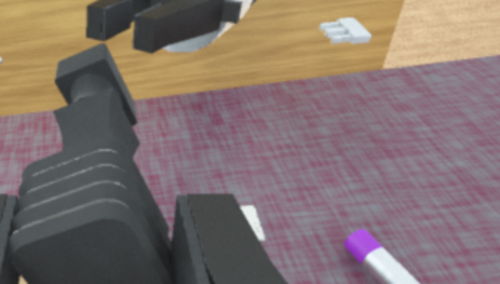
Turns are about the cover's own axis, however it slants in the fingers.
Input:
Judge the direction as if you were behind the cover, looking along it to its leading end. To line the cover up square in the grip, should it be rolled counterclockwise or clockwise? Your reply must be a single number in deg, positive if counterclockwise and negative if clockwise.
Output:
-25
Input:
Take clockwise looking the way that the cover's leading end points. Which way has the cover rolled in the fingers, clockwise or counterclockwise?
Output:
Counterclockwise
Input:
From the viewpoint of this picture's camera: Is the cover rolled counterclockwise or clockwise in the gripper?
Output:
Counterclockwise
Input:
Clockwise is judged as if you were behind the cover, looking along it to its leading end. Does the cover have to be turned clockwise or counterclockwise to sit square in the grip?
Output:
Clockwise
